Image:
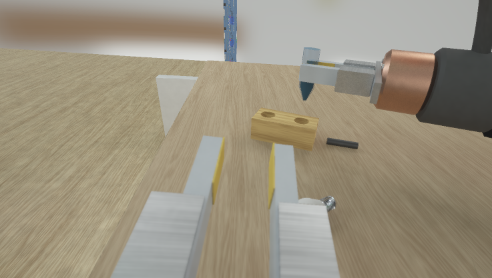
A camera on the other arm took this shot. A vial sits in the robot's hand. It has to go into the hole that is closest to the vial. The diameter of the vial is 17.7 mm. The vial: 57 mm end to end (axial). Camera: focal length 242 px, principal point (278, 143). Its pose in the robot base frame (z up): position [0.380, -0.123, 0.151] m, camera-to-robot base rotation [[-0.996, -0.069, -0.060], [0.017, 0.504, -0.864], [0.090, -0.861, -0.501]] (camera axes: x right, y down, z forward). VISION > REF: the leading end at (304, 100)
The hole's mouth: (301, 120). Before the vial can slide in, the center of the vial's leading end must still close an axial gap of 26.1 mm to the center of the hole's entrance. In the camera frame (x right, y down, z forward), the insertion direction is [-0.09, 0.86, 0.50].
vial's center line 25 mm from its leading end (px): (307, 79)
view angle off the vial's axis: 71°
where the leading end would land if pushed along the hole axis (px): (301, 120)

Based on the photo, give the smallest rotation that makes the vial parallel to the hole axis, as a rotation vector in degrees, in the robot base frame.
[0, 0, 0]

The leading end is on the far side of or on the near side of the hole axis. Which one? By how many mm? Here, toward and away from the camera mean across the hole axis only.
Can't tell exactly from this view: somewhere between 9.0 mm to the near side and 4.0 mm to the far side. I'd look again from closer, or from another side.

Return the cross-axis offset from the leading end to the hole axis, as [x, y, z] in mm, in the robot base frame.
[-0.2, 0.1, 0.0]
